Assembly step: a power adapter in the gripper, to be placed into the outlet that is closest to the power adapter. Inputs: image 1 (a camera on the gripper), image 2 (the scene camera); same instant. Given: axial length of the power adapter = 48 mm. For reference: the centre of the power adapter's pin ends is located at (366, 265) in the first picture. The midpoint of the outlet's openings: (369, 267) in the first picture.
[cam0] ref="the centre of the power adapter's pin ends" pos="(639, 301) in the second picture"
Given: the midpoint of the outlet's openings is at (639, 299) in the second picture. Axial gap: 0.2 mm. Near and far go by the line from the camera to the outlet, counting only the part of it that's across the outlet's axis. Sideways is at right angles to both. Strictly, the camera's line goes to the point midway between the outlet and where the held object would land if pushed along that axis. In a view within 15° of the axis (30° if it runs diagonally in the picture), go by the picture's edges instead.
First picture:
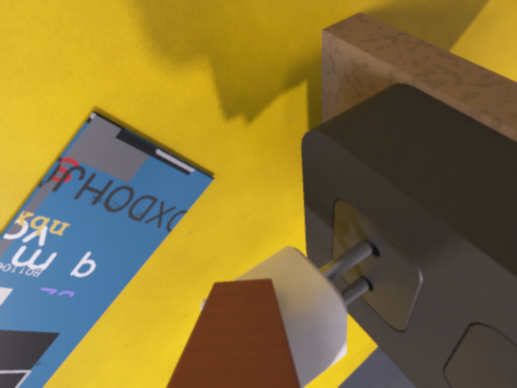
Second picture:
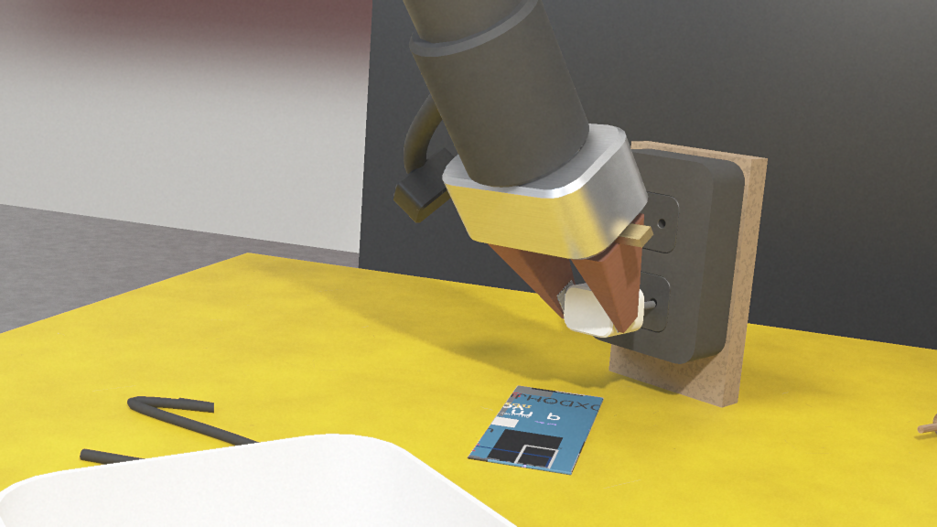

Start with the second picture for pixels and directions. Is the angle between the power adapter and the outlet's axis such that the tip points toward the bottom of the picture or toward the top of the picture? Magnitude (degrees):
0°

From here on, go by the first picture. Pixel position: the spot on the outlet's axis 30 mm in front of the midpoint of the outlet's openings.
(288, 326)

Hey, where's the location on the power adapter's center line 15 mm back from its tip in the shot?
(327, 293)

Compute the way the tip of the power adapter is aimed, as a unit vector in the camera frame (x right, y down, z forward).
[0.82, -0.48, 0.30]

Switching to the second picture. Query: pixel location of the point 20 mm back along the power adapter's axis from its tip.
(618, 305)

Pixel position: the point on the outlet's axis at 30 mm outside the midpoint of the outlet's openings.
(607, 305)

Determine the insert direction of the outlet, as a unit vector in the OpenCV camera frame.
[0.72, -0.09, 0.69]

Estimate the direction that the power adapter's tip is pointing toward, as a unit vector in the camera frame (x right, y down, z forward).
[0.72, -0.09, 0.69]

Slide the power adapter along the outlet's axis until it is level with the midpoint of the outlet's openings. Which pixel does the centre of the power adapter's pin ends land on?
(639, 301)

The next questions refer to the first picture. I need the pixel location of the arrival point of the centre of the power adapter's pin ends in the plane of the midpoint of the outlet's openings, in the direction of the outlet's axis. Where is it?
(366, 264)

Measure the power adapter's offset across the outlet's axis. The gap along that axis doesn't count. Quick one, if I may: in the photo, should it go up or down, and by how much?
Down, 1.1 mm

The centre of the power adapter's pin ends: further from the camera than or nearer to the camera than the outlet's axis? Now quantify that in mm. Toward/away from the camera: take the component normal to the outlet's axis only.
0.6 mm further
